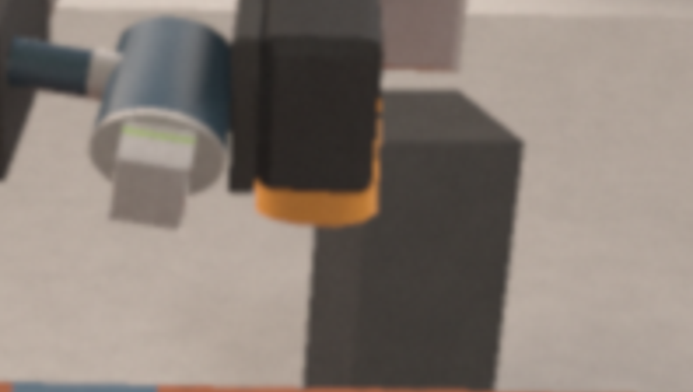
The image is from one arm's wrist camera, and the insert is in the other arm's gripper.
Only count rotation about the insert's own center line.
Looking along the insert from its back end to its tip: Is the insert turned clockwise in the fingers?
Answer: No
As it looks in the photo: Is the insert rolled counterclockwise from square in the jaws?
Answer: No
